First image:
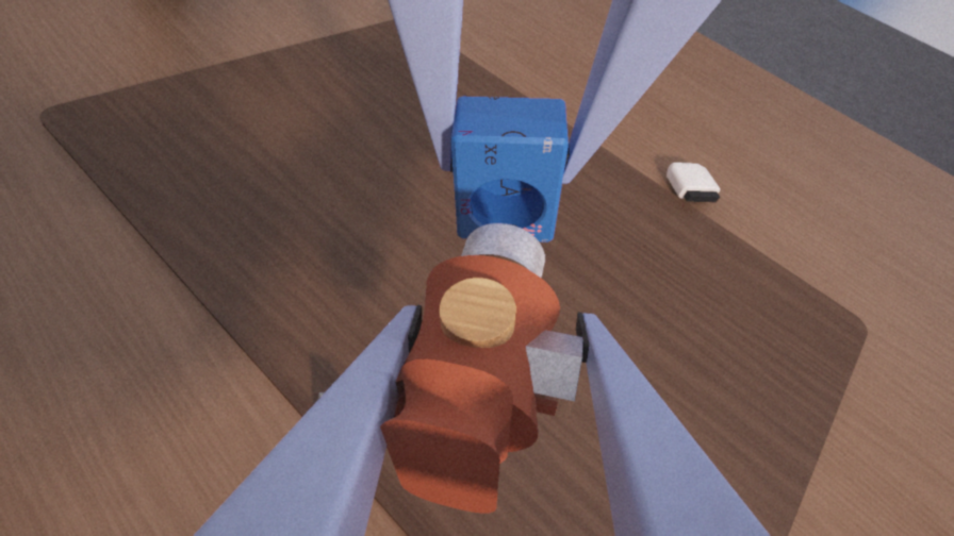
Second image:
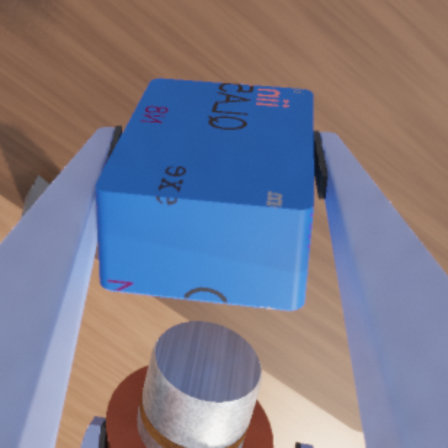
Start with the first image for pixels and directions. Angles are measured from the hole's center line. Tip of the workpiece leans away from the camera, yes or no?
Yes
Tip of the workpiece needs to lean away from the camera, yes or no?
No
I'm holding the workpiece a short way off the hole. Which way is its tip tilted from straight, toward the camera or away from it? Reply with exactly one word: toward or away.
away
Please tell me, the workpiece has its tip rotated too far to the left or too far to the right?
Too far to the right.
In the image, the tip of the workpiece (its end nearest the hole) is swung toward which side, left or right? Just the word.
right
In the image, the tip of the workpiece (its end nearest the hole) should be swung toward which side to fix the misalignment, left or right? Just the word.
left
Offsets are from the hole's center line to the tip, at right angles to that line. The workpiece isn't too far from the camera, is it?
No, it isn't.
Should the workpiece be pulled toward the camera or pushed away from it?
pushed
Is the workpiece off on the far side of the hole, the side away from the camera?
No
